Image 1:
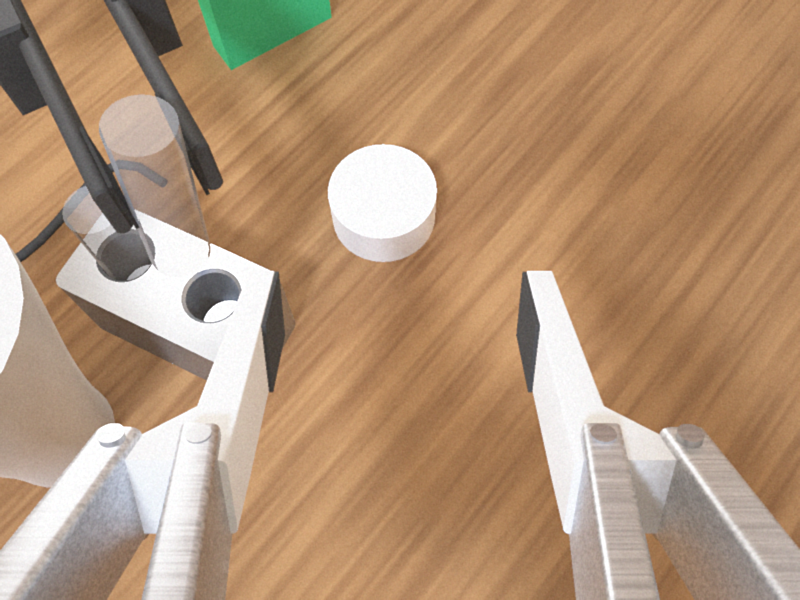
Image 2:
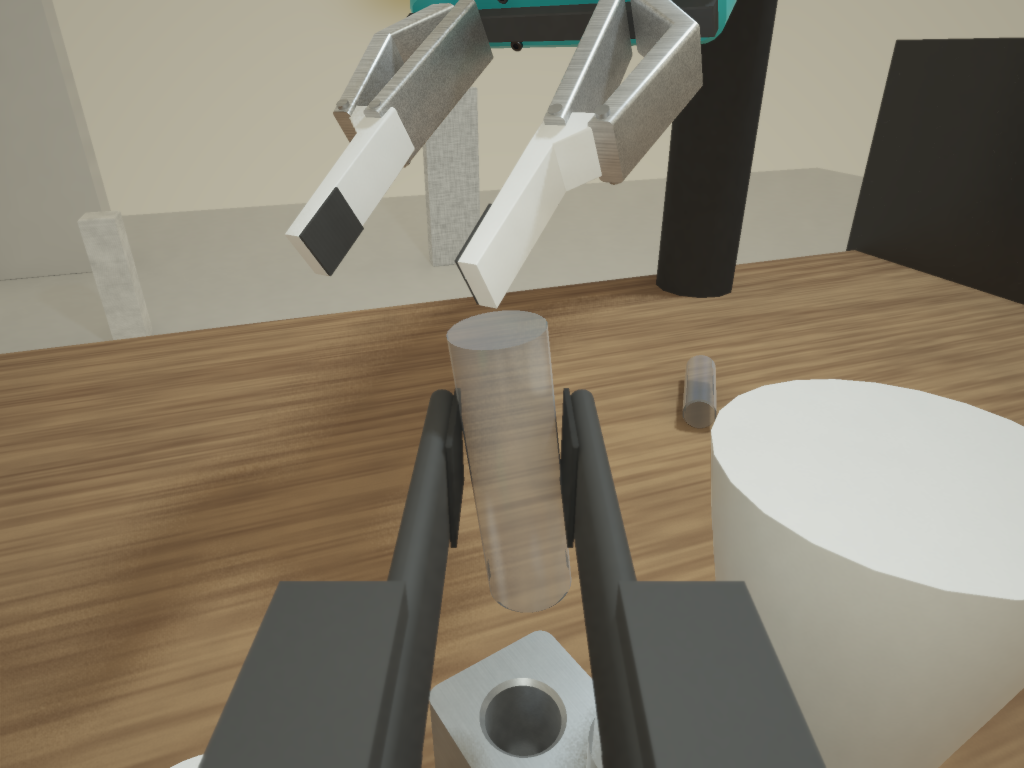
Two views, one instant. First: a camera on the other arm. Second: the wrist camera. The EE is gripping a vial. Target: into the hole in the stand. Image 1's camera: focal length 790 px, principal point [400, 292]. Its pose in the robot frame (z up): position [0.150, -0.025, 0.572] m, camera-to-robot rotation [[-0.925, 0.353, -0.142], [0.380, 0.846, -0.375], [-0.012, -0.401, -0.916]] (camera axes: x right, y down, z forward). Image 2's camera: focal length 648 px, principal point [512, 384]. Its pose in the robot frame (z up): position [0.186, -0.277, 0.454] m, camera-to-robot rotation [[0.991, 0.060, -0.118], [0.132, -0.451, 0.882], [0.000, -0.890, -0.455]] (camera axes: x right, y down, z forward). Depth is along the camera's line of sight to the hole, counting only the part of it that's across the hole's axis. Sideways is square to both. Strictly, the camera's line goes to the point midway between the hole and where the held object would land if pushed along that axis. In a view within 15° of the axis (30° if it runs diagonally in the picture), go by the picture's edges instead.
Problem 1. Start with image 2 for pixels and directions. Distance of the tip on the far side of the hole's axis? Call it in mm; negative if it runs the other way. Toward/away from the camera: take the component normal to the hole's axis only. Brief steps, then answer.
Image 2: tip at [530, 583], hole at [523, 715]
Image 1: tip at [180, 252], hole at [211, 295]
Let g be the gap along the axis, d the offset away from image 2's camera, and s the offset to the right in image 2
s ≈ 1.4 mm
In image 2 it looks 28.1 mm out along the axis: 0.59 g + 0.81 d = 28.1
In image 1 it looks 17.1 mm out along the axis: 0.46 g - 0.89 d + 0.06 s = 17.1
Solving: g = 43.2 mm, d = 3.2 mm
So: 3.2
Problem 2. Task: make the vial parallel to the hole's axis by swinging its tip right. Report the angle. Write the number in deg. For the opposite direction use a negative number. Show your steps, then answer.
Tip at [530, 583]
50 mm back along its center line: [506, 401]
If it were straight, that would be at [533, 400]
The difference has a component of 27.2 px left
At about 4.88 px/mm, that's 27.2 / 4.88 = 5.6 mm
Its upper end leans asin(5.6 / 50) = 6° that way, so its tip points right
So: -6
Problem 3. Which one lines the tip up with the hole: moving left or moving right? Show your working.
Tip at [530, 583], hole at [523, 715]
Gap along the axis ≈ 43.5 mm
Pushed straight in, it lands at [528, 704]
Its miss has a component of 5.2 px right
Scale that way ≈ 3.73 px/mm
Offset = 5.2 / 3.73 = 1.4 mm
So: Left
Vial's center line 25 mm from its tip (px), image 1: [167, 211]
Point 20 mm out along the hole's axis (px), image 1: [198, 273]
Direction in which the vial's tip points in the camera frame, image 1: [-0.09, 0.45, 0.89]
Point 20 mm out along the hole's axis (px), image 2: [523, 663]
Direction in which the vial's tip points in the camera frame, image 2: [0.11, 0.89, 0.45]
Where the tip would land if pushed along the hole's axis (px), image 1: [211, 303]
